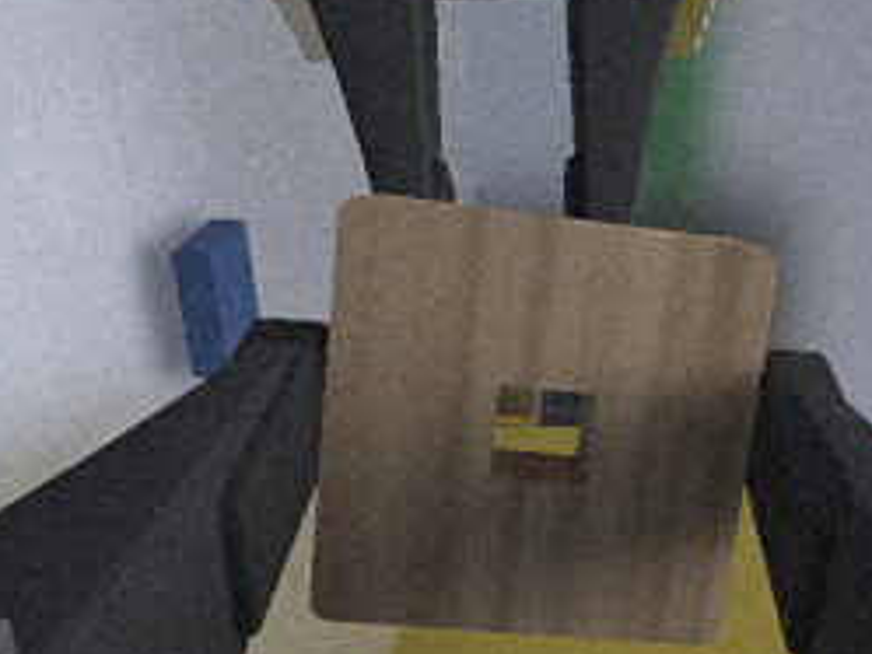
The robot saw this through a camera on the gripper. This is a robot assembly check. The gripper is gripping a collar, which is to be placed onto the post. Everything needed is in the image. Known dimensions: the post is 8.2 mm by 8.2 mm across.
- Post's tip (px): (504, 387)
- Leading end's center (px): (538, 409)
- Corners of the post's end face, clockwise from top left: (476, 357), (535, 361), (532, 417), (474, 414)
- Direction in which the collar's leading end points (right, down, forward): [-0.12, -0.21, 0.97]
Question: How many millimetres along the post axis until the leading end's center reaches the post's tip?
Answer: Unclear from nearly end-on: about 0 to 11 mm. A side view would settle it.
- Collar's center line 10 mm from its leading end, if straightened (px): (536, 429)
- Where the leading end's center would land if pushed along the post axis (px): (538, 406)
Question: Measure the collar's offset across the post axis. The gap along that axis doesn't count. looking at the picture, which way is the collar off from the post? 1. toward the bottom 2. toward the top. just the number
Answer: 1
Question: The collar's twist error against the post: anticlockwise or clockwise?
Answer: The twist error is clockwise.
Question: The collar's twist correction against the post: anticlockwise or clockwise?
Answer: The twist correction is anticlockwise.
